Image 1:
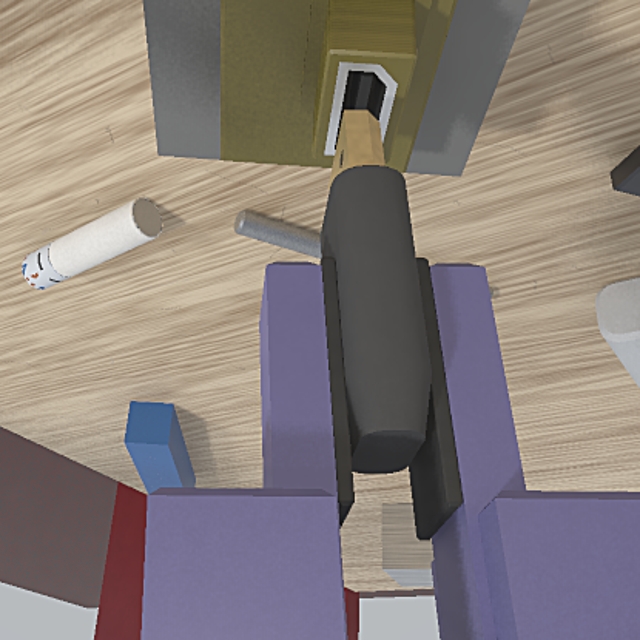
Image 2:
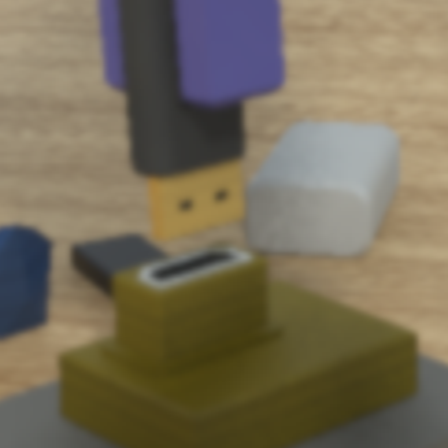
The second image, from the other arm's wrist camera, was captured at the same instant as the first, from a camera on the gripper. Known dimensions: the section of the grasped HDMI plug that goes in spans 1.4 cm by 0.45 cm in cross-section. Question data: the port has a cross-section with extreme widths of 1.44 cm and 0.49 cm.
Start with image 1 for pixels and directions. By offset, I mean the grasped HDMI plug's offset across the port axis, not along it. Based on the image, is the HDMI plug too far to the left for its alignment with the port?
Yes
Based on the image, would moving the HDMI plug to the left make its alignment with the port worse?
Yes
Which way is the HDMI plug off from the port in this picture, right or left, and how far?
Left, 1 mm
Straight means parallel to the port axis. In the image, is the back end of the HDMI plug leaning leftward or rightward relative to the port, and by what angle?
Rightward, 5°
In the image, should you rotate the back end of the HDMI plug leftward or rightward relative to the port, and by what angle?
Leftward, 5°
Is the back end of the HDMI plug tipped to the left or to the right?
right
